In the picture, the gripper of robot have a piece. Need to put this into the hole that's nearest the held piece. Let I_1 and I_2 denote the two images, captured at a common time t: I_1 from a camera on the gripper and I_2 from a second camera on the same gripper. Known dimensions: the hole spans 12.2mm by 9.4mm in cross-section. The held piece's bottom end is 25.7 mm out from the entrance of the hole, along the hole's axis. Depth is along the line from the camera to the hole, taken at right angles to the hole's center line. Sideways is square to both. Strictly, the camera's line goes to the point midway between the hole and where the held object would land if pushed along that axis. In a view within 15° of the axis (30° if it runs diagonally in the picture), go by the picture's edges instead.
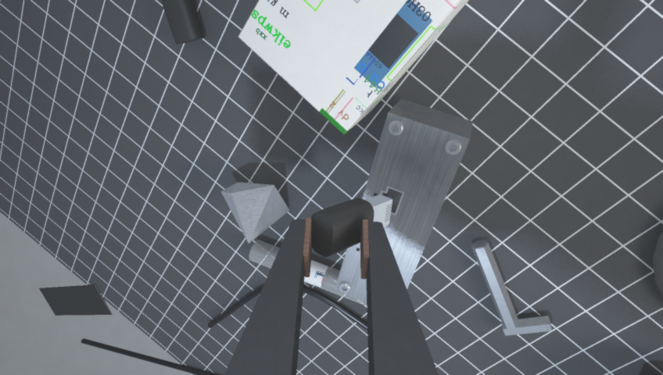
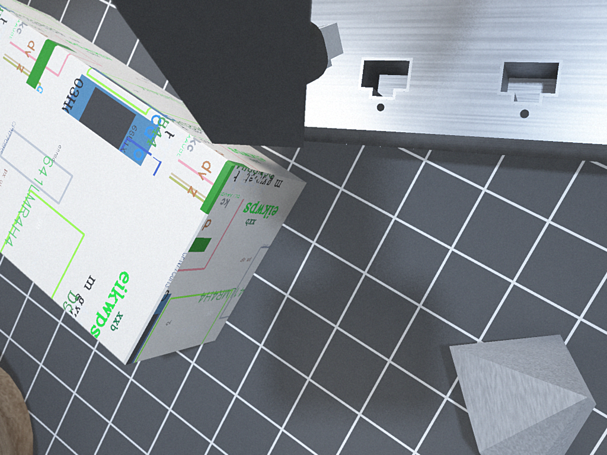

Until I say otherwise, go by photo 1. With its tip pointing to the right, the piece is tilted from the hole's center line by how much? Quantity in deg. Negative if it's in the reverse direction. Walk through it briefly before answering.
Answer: Tip at (385, 209)
30 mm back along its center line: (336, 228)
If it were straight, that would be at (366, 244)
The difference has a component of 34.3 px to the left
At about 2.69 px/mm, that's 34.3 / 2.69 = 12.8 mm
Its rear end leans asin(12.8 / 30) = 25° that way, so its tip points to the right
=> 25
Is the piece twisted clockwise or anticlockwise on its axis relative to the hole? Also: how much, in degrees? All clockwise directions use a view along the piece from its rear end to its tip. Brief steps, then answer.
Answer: Across its tip, its midline runs from (383, 221) to (386, 196)
Matched to the hole, that would run from (381, 219) to (388, 197)
So it's rolled about 12° anticlockwise
=> Anticlockwise, 12°
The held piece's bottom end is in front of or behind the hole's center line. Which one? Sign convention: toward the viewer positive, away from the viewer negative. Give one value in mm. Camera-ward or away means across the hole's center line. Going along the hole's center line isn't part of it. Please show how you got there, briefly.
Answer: Photo 1: tip at (385, 209), hole at (391, 200)
Photo 2: tip at (316, 43), hole at (384, 74)
Let g be the gap along the axis, d the offset away from photo 1's camera, and s the offset to the right in photo 1
s ≈ -1.0 mm
In photo 1 it looks 4.4 mm out along the axis: 0.47 g + 0.88 d = 4.4
In photo 2 it looks 15.8 mm out along the axis: 0.37 g - 0.79 d + 0.5 s = 15.8
Solving: g = 25.6 mm, d = -8.7 mm
=> 8.7
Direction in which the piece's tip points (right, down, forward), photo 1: [0.70, -0.21, 0.68]
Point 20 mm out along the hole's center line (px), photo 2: (361, 51)
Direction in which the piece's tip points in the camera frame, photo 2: [0.39, -0.40, 0.83]
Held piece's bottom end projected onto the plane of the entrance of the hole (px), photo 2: (353, 73)
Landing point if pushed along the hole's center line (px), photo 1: (397, 186)
